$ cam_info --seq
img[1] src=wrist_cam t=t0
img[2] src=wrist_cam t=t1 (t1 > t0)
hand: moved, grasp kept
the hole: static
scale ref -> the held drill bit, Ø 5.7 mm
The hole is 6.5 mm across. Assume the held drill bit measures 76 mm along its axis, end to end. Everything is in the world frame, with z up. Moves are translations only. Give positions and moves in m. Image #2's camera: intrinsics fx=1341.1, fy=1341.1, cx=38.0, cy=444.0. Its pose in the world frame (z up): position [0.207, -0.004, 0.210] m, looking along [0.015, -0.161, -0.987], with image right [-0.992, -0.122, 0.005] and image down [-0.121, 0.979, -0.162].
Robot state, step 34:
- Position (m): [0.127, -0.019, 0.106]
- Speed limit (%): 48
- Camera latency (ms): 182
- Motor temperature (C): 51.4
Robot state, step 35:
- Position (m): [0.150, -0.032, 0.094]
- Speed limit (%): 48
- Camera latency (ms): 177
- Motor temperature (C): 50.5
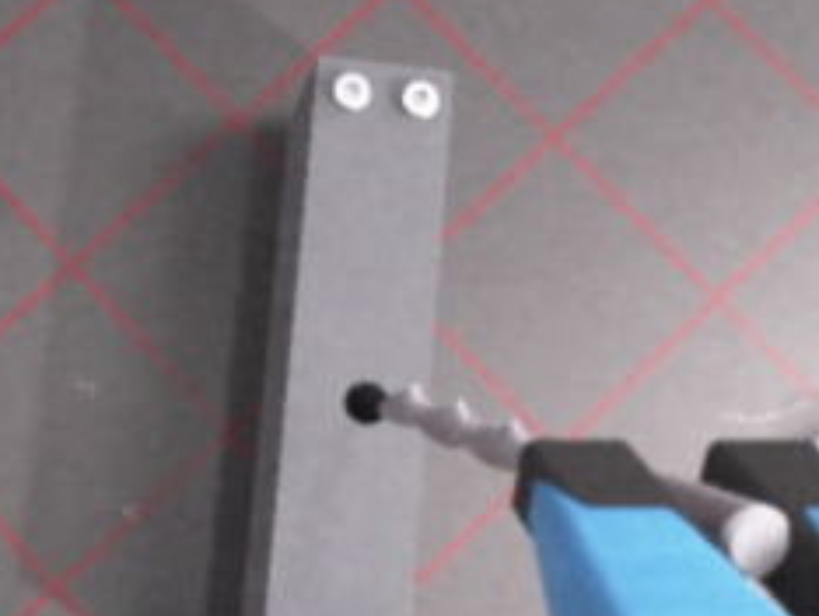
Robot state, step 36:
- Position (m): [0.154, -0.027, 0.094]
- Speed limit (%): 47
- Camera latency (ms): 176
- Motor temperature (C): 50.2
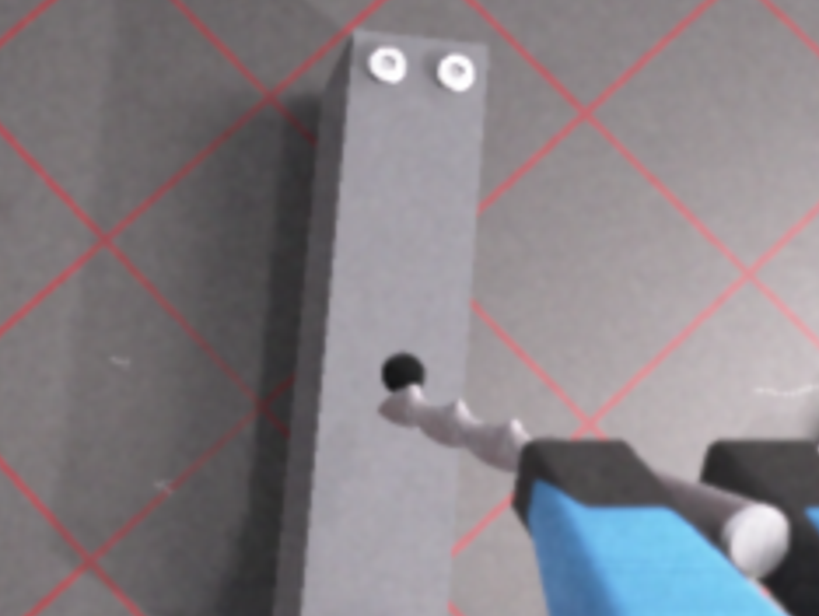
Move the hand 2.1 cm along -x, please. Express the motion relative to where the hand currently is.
[-0.021, 0.000, 0.000]
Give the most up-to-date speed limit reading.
47%
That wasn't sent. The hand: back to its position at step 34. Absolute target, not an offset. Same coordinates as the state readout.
[0.127, -0.019, 0.106]
